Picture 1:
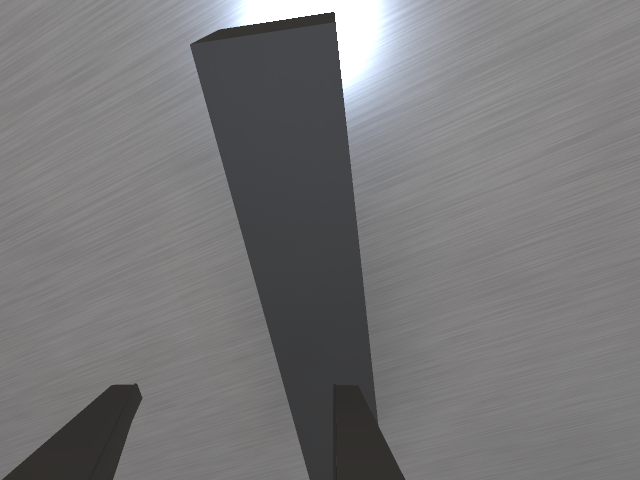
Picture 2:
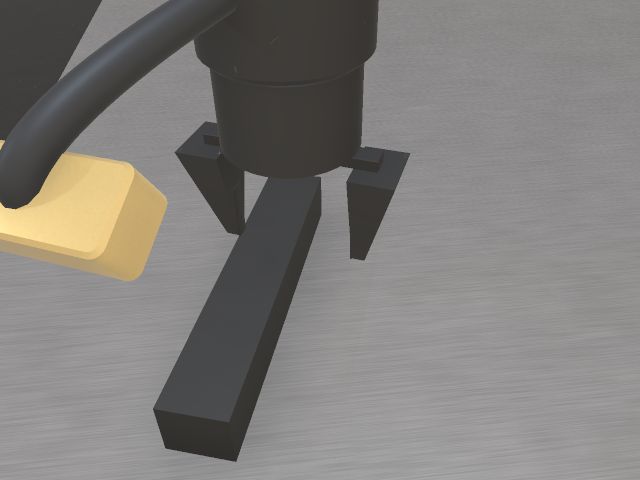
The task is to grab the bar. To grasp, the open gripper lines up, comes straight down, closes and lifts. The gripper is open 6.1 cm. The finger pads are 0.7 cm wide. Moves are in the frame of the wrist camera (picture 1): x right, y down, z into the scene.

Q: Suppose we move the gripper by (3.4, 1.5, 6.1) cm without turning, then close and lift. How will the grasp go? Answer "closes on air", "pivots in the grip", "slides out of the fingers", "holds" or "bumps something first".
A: holds

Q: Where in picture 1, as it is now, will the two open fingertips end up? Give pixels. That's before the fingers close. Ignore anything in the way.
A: (269, 376) and (402, 377)

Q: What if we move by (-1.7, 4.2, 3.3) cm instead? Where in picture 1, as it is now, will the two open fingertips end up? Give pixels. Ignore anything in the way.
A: (133, 465) and (287, 466)

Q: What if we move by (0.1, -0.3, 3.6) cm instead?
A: (180, 351) and (332, 351)

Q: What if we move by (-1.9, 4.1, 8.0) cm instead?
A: (169, 415) and (289, 416)
